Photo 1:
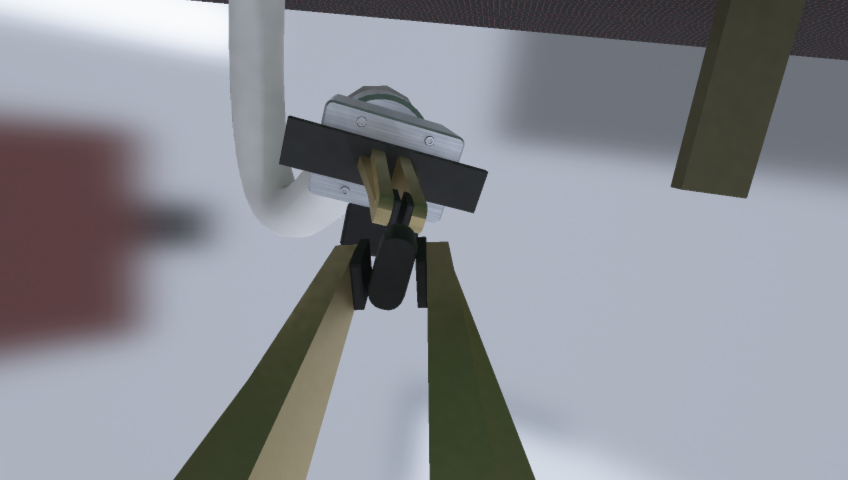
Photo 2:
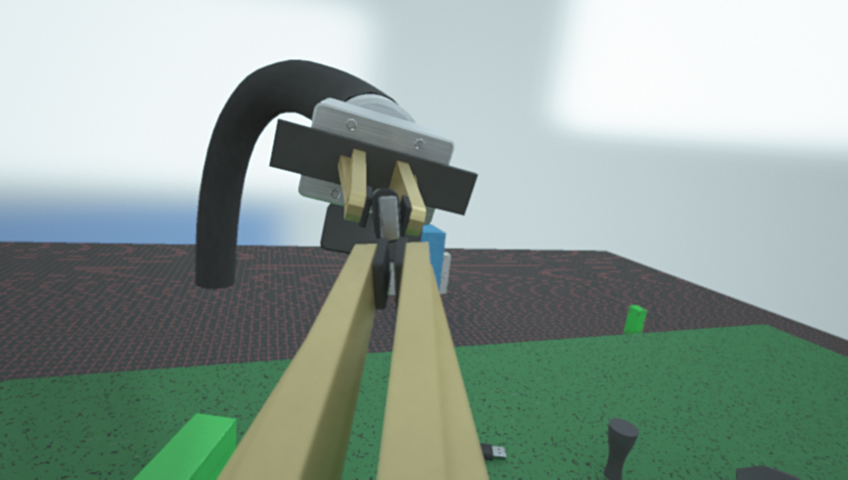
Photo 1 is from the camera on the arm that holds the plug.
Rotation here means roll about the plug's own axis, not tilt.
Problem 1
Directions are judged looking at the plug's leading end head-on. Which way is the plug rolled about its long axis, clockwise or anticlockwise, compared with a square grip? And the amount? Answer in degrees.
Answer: 17.6° anticlockwise

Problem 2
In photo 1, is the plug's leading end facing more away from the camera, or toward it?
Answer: Away

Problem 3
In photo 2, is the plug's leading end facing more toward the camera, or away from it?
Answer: Toward
